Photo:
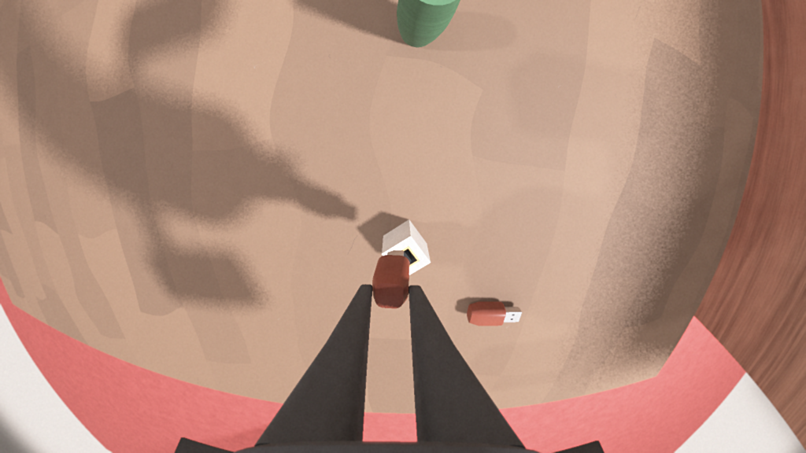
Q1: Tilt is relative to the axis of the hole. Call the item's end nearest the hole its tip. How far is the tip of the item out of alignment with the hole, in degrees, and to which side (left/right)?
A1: 4 degrees, right
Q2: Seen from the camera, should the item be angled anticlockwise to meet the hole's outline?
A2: Yes
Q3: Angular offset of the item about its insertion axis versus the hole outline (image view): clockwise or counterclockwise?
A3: clockwise
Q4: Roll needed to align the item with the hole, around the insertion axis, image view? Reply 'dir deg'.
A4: ccw 36
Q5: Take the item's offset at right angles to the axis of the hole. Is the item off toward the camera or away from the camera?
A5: toward the camera
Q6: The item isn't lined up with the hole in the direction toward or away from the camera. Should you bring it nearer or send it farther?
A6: Farther
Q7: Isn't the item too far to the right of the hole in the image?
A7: No
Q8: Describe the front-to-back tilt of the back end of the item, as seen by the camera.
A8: Leaning toward the camera
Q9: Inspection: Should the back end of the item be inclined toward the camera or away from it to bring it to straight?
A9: The back end should be inclined 7° away from the camera.
